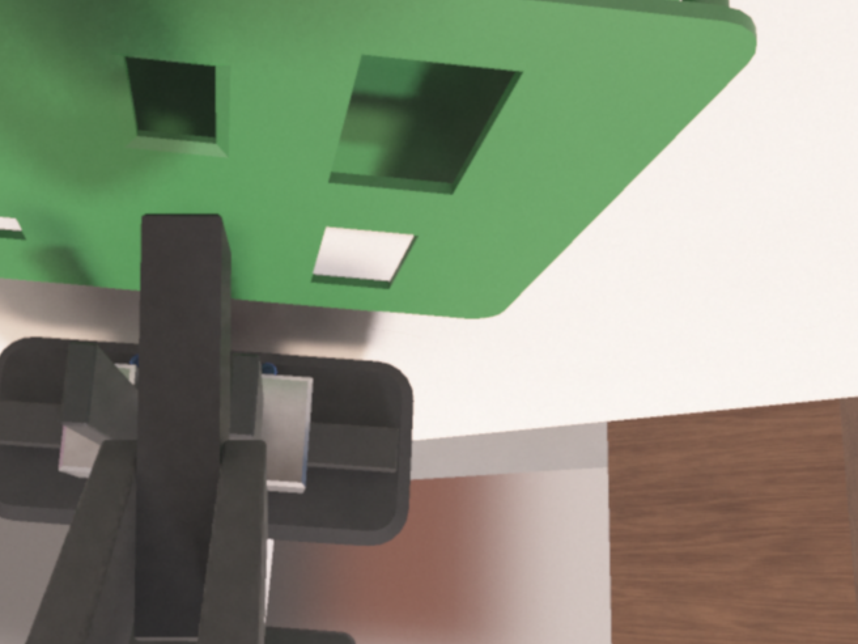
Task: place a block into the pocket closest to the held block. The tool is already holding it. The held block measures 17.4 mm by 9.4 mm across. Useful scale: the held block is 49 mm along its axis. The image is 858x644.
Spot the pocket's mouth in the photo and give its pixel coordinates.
(172, 110)
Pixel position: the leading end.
(189, 232)
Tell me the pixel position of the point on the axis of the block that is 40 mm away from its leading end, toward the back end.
(185, 552)
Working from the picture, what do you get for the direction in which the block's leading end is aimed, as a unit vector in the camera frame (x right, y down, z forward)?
[0.00, -1.00, 0.08]
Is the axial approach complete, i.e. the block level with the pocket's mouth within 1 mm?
no
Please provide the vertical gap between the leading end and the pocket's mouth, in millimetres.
19.3 mm
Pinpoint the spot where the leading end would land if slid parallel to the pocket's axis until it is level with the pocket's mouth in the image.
(203, 95)
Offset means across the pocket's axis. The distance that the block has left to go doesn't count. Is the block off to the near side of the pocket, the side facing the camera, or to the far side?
near
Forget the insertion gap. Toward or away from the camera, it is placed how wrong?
Too much toward the camera
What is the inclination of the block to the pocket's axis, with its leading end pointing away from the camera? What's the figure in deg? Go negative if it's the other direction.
-8
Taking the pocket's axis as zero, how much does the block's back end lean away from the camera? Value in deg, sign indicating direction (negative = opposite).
8
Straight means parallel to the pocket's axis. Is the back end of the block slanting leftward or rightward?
It slants rightward.
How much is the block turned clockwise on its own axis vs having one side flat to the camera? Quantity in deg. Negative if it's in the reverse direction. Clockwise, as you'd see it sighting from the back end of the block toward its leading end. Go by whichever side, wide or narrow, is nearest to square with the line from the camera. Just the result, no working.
-7
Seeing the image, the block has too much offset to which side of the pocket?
The right
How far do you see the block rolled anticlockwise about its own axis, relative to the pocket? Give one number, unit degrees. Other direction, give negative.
4
